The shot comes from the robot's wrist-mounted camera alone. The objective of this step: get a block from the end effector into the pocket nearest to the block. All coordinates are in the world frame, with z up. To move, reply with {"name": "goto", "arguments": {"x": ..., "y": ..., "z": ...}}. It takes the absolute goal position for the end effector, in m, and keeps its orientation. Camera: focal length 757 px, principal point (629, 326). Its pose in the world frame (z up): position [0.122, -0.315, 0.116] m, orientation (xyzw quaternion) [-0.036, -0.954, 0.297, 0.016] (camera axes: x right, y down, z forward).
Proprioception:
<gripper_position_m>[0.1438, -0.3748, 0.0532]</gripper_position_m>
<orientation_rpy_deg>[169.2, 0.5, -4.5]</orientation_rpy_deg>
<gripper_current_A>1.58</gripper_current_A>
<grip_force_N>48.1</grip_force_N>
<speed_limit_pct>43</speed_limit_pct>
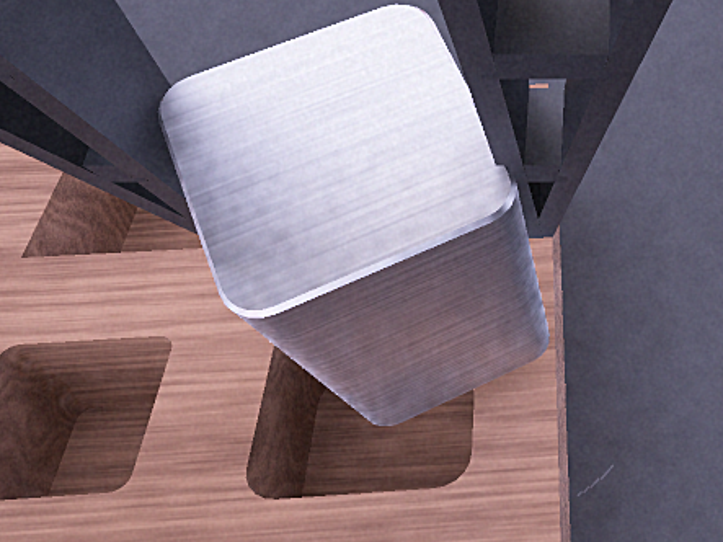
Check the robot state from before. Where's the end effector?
[0.1438, -0.3748, 0.0532]
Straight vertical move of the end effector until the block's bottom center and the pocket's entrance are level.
{"name": "goto", "arguments": {"x": 0.1438, "y": -0.3748, "z": 0.0492}}
